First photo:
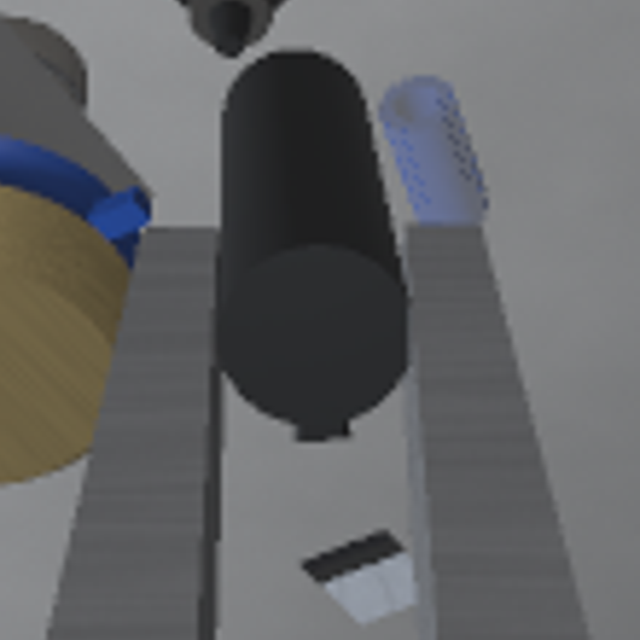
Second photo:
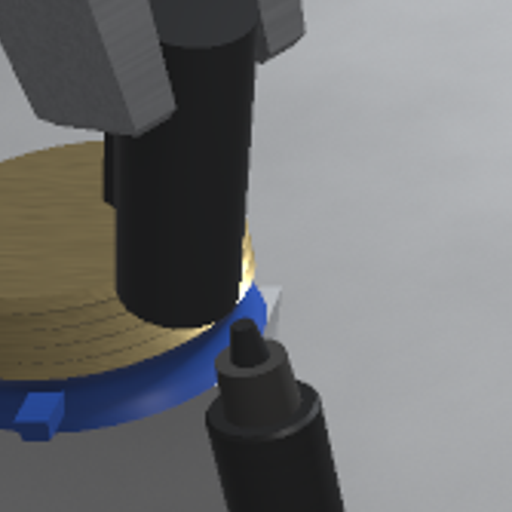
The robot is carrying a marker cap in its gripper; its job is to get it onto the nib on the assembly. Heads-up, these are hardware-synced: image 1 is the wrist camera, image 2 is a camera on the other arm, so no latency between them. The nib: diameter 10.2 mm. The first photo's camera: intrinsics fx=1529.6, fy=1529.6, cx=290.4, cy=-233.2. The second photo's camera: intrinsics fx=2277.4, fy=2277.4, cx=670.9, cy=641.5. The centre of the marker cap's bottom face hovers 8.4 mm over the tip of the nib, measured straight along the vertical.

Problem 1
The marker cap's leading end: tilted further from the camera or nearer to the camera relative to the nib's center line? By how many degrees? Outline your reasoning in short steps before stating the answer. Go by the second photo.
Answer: If it were straight, the marker cap would be seen about 62° from end-on
It's seen about 46° from end-on
Its tail end leans 62 - 46 = 16° nearer to the camera, so its leading end points further from the camera
Answer: 16° further
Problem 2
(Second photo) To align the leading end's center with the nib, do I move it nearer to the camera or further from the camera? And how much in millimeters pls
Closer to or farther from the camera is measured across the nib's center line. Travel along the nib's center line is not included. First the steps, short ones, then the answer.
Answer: The second photo: leading end at (177, 287), nib at (242, 324)
The first photo: leading end at (294, 116), nib at (230, 47)
Let g be the gap along the axis, d the offset away from the second photo's camera, and s the offset to the right in the second photo
s ≈ -6.7 mm
In the second photo it looks 6.0 mm out along the axis: 0.87 g + 0.49 d + 0.01 s = 6.0
In the first photo it looks 6.9 mm across the axis (right is positive): -0.6 d - 0.8 s = 6.9
Solving: g = 8.4 mm, d = -2.6 mm
Answer: 2.6 mm further
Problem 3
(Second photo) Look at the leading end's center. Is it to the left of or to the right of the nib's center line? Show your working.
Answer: Leading end at (177, 287), nib at (242, 324)
Gap along the axis ≈ 8.4 mm
Pushed straight on, it lands at (192, 345)
Its miss has a component of 53.9 px to the left
Scale that way ≈ 8.1 px/mm
Offset = 53.9 / 8.1 = 6.7 mm
Answer: Left
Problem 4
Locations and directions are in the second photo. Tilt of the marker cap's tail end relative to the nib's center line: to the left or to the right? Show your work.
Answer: Leading end at (177, 287)
30 mm back along its center line: (185, 92)
If it were straight, that would be at (119, 57)
The difference has a component of 55.3 px to the right
At about 8.98 px/mm, that's 55.3 / 8.98 = 6.2 mm
Its tail end leans asin(6.2 / 30) = 12° that way, so its leading end points to the left
Answer: Right
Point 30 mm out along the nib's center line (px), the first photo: (224, 266)
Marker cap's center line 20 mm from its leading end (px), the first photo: (303, 204)
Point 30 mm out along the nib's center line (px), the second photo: (191, 104)
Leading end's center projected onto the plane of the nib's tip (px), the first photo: (293, 62)
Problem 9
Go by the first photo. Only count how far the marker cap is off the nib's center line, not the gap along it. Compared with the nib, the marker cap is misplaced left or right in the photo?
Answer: Right
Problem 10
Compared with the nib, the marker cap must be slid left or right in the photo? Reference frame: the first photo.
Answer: Left
